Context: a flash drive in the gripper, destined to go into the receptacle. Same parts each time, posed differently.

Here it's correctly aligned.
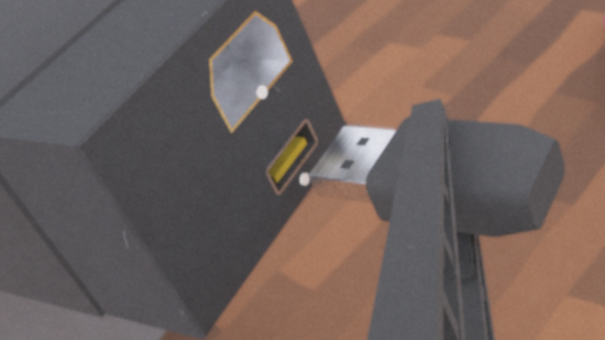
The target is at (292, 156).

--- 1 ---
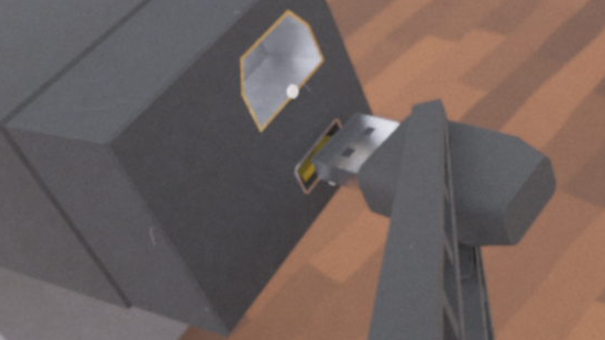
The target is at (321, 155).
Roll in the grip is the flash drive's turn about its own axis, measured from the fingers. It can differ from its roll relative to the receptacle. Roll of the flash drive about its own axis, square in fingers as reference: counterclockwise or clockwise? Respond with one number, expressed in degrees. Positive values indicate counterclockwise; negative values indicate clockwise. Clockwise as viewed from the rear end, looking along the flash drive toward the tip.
0.0
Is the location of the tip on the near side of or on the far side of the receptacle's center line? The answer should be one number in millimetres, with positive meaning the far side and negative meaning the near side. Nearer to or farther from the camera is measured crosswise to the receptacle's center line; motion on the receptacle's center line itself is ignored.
0.5
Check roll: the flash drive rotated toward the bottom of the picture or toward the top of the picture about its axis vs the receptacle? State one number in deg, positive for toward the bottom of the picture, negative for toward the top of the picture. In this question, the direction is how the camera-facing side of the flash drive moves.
0.0
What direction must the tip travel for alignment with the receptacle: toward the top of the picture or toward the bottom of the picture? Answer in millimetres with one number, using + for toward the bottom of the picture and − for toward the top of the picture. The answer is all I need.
2.1
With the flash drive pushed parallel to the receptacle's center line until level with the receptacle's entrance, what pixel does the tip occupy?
(325, 143)

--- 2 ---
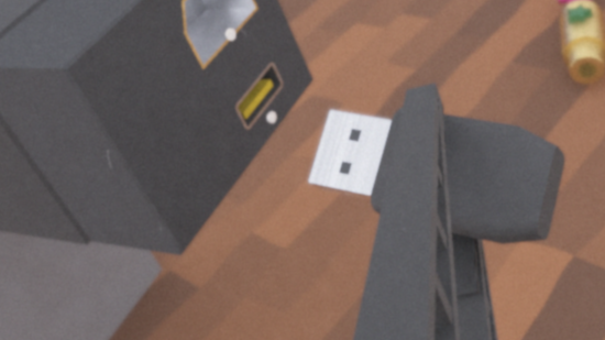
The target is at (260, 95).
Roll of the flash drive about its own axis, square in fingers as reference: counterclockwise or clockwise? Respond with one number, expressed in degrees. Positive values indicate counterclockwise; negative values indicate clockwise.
30.8
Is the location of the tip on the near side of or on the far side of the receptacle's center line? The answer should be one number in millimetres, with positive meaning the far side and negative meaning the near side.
-10.3
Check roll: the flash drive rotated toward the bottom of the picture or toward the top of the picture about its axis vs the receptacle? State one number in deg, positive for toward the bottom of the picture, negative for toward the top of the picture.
30.9
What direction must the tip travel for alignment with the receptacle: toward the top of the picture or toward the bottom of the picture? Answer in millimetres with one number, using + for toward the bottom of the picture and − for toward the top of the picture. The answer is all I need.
-8.5
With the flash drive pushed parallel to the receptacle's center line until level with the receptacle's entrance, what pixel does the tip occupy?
(218, 141)

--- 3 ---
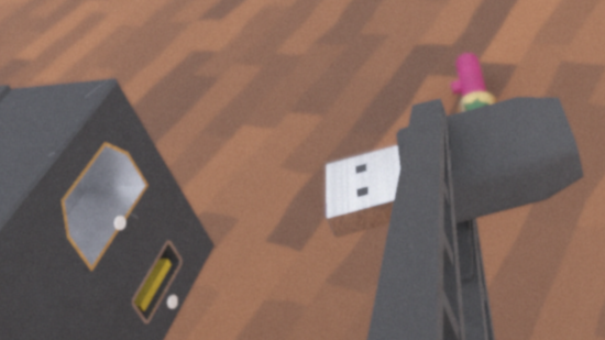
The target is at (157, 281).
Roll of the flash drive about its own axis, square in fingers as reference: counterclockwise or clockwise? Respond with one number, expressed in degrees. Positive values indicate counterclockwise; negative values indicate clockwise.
0.4
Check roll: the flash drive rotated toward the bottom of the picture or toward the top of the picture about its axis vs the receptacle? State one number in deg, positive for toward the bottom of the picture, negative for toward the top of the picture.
0.0
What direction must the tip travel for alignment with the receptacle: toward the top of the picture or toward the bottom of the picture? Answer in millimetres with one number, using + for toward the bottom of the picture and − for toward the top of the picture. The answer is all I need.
12.0
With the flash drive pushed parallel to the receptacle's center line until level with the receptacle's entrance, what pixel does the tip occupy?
(157, 206)
